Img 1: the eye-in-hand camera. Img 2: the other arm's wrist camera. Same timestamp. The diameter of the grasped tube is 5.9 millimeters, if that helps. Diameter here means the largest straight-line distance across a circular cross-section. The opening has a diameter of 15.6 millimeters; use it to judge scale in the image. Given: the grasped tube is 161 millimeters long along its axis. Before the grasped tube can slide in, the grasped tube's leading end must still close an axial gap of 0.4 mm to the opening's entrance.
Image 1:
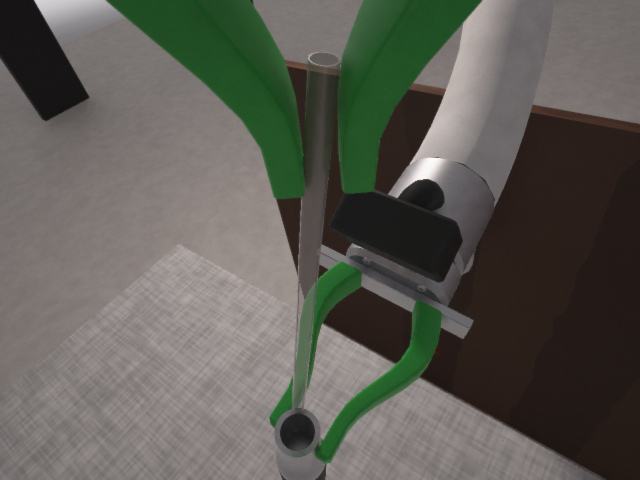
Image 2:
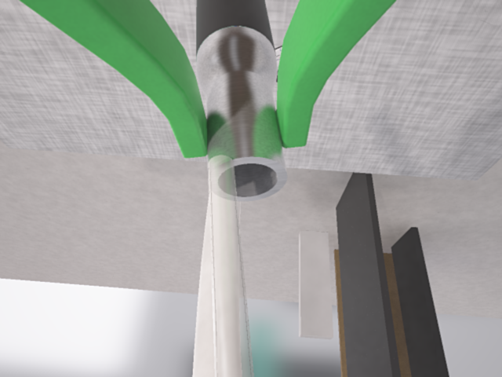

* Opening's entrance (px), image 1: (297, 431)
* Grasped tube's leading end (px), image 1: (298, 406)
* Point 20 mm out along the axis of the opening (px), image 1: (295, 418)
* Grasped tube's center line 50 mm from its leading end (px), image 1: (302, 354)
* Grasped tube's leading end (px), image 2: (221, 163)
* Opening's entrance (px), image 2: (247, 181)
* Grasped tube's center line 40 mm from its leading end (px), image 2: (232, 348)
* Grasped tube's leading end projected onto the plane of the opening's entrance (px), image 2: (220, 162)
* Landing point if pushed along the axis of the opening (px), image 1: (298, 406)
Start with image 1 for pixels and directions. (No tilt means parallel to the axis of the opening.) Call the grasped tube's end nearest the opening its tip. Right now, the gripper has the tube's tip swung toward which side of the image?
Left
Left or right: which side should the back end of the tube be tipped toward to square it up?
Left
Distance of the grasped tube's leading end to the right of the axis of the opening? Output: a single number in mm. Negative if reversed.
+2
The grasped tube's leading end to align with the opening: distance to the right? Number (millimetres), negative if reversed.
-2
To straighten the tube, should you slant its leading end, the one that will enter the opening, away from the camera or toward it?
away
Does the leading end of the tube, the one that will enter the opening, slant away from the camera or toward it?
toward
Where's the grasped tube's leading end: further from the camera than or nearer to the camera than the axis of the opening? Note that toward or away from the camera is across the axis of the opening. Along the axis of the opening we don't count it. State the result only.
Further
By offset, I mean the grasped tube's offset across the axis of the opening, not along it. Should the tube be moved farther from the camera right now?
No
